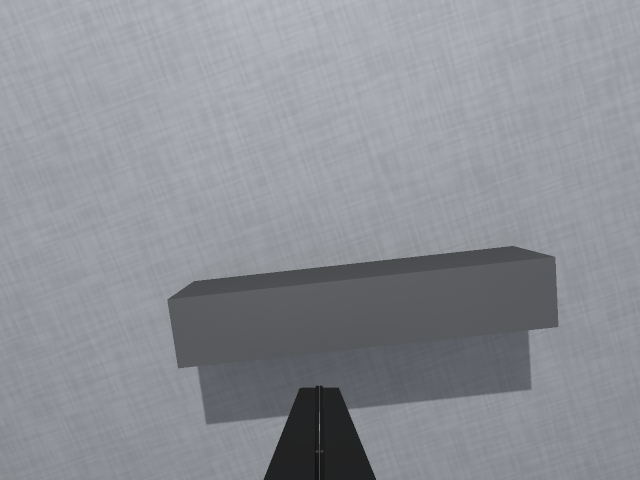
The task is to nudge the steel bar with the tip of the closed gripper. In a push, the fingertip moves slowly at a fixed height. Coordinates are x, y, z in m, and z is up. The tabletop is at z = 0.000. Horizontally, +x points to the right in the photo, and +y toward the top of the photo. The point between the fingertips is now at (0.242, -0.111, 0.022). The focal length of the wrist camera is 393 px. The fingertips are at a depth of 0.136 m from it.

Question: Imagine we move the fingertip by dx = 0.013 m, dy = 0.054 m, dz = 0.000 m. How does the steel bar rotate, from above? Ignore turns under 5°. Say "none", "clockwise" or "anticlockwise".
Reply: clockwise
